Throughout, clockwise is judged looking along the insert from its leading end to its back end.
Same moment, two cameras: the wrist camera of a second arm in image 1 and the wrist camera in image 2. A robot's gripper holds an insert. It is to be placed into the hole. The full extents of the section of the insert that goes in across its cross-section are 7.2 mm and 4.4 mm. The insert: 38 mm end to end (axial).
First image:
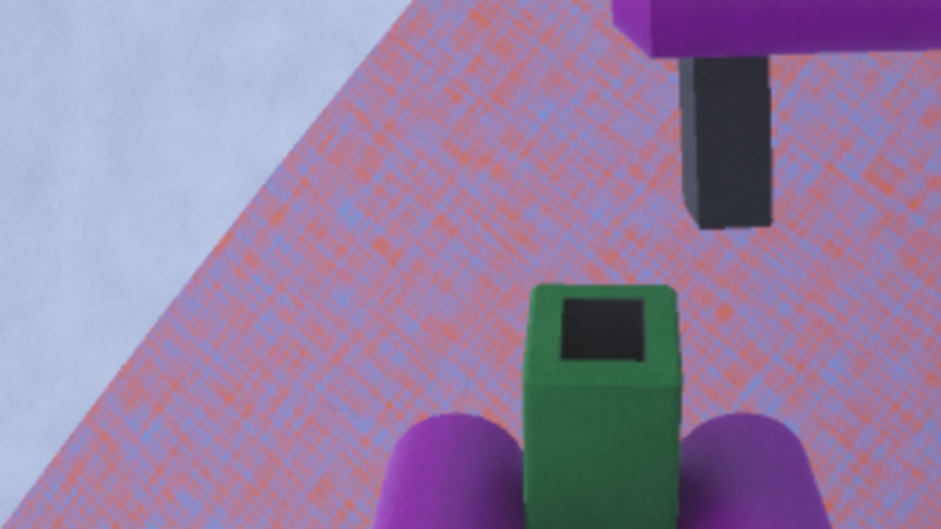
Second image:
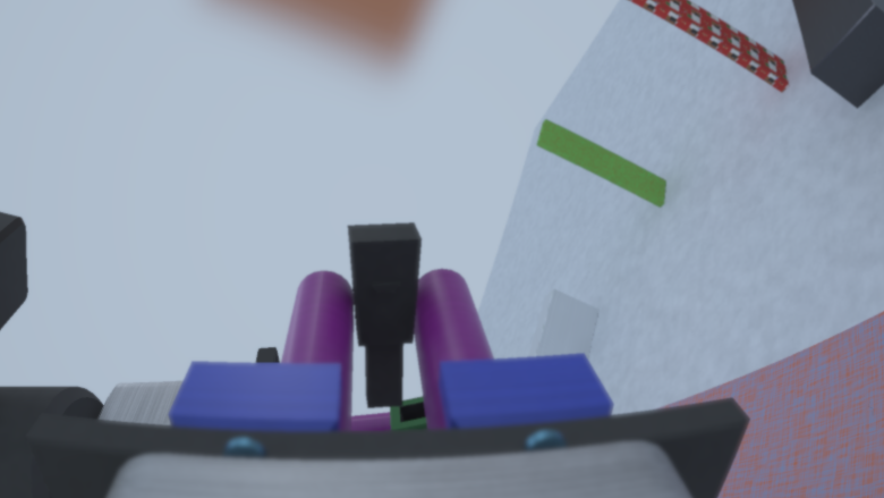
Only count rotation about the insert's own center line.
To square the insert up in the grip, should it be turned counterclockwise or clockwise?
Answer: counterclockwise
